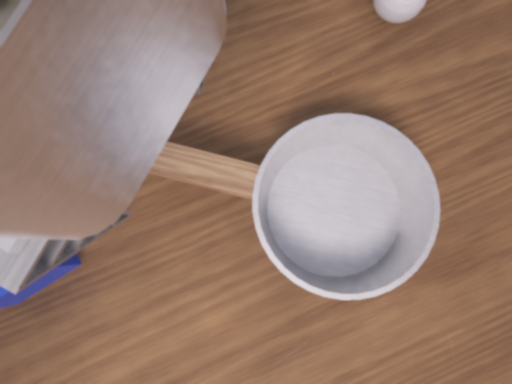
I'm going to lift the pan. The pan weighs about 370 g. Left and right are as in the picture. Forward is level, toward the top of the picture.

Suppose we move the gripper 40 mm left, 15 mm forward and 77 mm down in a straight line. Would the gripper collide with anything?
No.
